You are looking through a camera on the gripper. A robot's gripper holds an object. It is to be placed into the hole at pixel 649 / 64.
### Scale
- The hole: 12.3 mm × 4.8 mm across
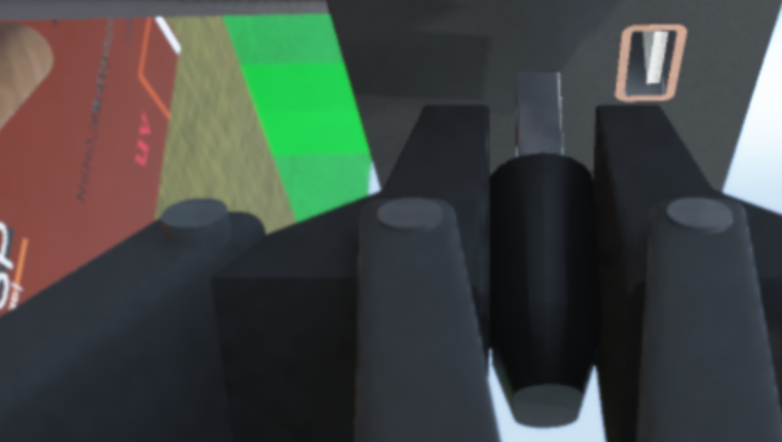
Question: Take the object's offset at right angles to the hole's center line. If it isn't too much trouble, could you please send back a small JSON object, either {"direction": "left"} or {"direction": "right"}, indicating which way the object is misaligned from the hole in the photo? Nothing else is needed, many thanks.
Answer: {"direction": "left"}
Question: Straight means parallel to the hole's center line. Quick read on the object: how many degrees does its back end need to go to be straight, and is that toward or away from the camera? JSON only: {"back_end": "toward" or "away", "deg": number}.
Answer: {"back_end": "away", "deg": 3.2}
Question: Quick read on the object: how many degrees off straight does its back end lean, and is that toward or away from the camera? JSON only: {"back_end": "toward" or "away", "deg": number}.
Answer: {"back_end": "toward", "deg": 3.2}
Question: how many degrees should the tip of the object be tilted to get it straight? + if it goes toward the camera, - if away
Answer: +3.2°
